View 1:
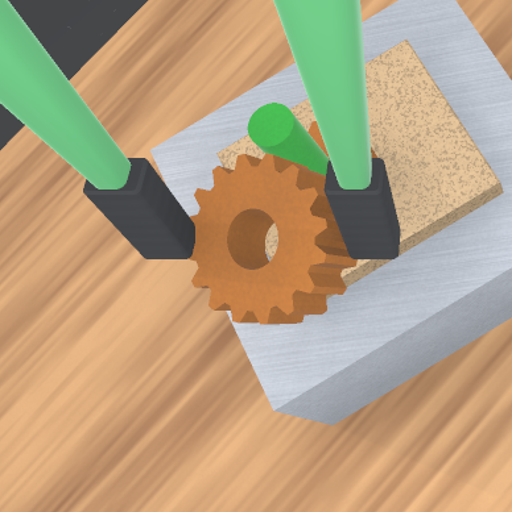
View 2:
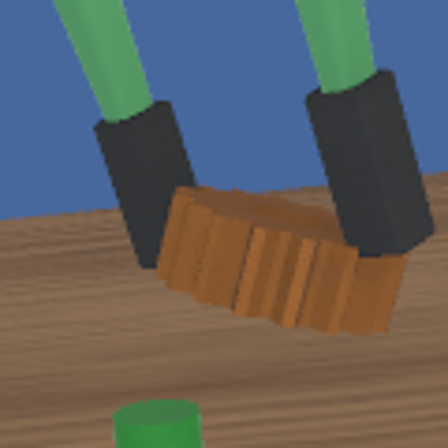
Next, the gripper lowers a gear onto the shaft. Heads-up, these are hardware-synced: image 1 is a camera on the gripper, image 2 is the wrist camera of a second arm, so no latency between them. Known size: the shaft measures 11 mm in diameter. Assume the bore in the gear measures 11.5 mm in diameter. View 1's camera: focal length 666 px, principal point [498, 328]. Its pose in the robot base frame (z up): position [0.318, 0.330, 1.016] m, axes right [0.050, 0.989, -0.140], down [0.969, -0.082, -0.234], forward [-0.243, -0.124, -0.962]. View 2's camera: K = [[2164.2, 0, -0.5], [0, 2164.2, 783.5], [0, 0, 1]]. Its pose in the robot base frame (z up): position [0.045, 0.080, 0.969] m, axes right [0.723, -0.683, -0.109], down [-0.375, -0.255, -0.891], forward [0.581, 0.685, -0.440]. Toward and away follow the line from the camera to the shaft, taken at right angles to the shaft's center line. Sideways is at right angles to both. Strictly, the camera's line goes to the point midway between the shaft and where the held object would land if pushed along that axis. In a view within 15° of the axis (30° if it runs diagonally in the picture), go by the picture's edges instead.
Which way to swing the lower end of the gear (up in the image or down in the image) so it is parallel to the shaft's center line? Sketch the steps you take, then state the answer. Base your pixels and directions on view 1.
Lower end at [288, 244]
10 mm back along its center line: [256, 239]
If it were straight, that would be at [265, 226]
The difference has a component of 16.0 px down in the image
At about 5.3 px/mm, that's 16.0 / 5.3 = 3.0 mm
Its top leans asin(3.0 / 10) = 17° that way, so its lower end points up in the image
Answer: Down
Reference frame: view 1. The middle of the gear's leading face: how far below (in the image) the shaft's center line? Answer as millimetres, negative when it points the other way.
15.7
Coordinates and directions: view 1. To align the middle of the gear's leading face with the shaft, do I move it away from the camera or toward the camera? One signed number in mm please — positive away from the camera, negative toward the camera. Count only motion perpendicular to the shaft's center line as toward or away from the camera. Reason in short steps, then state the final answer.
View 1: lower end at [288, 244], shaft at [270, 124]
View 2: lower end at [271, 300], shaft at [156, 412]
Let g be the gap along the axis, d the offset away from view 1's camera, and s the offset downward in view 1
s ≈ 15.7 mm
In view 1 it looks -19.3 mm out along the axis: 0.64 g + 0.76 d - 0.06 s = -19.3
In view 2 it looks 13.4 mm out along the axis: 0.96 g - 0.29 d - 0.01 s = 13.4
Solving: g = 5.4 mm, d = -28.7 mm
Answer: 28.7
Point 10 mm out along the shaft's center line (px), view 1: [248, 99]
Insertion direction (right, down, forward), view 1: [0.14, 0.23, 0.96]
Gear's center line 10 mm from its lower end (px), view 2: [290, 227]
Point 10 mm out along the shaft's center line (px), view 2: [150, 333]
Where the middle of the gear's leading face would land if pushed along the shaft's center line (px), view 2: [273, 340]
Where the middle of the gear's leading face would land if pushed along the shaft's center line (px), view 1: [300, 253]
